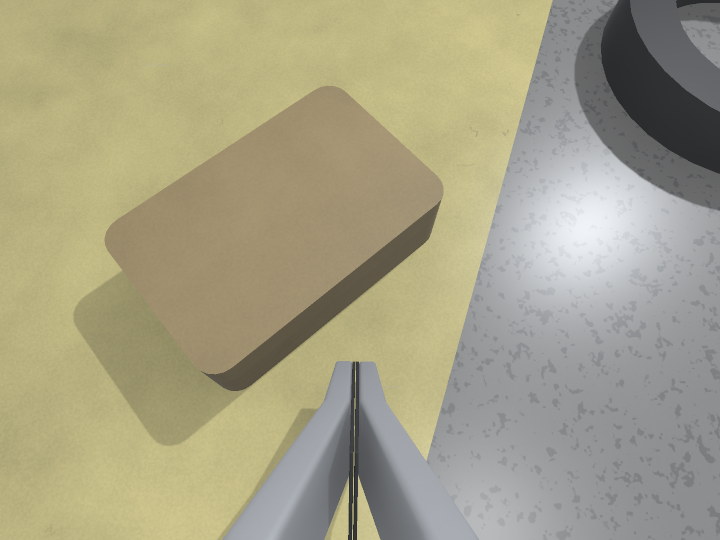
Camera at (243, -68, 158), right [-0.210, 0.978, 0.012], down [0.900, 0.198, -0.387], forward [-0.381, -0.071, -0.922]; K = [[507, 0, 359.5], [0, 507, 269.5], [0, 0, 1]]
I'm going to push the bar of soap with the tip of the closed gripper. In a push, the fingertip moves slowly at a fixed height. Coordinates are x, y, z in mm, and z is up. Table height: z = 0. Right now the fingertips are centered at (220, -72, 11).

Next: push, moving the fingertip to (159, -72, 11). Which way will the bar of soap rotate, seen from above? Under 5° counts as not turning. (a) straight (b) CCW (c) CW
b

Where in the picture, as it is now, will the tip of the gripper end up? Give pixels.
(396, 211)

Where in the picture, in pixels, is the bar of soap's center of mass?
(284, 232)

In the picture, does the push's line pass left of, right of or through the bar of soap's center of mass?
Right of it
